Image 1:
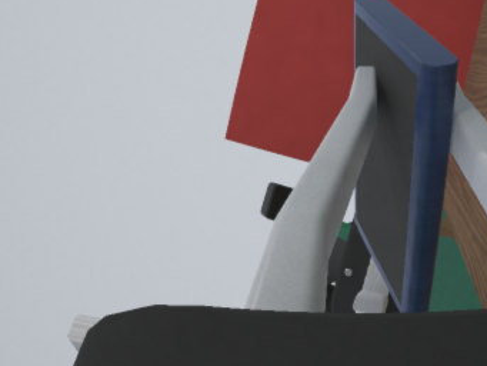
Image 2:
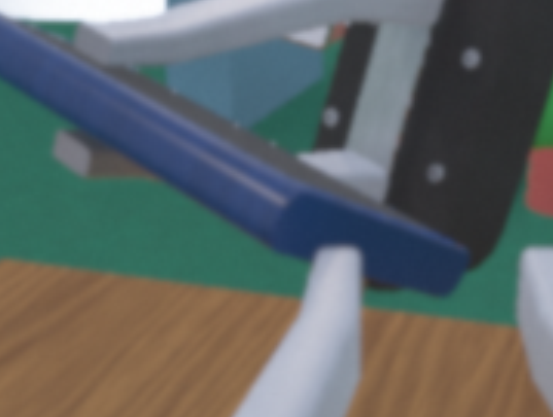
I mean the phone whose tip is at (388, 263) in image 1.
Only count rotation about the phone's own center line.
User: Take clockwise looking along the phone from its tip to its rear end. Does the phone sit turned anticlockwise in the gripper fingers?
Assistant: No
